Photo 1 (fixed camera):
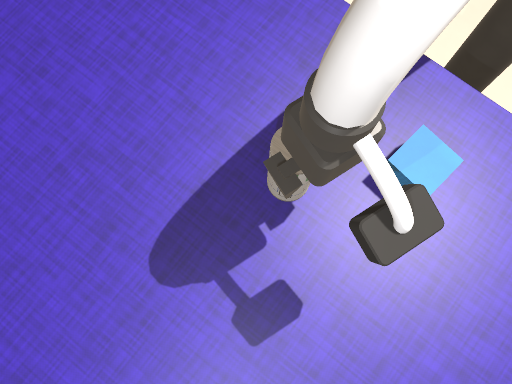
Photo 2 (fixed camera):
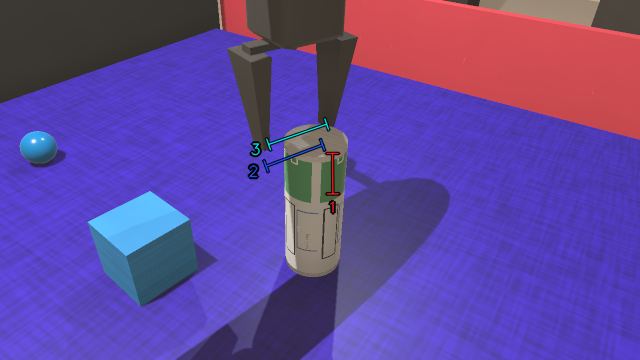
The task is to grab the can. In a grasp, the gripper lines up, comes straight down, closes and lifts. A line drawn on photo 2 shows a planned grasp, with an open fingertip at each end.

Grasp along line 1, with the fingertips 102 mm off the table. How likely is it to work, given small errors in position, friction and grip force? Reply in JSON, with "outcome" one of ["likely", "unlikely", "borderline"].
{"outcome": "likely"}
